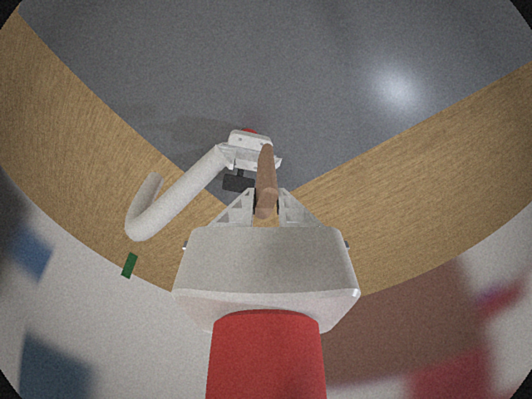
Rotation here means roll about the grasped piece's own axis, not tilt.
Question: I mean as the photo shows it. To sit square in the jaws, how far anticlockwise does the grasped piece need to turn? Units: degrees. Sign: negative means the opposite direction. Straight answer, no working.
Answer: 18.2
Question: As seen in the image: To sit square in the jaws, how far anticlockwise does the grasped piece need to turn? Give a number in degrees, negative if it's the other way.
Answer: 18.2
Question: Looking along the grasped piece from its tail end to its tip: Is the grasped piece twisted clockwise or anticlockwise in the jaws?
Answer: clockwise
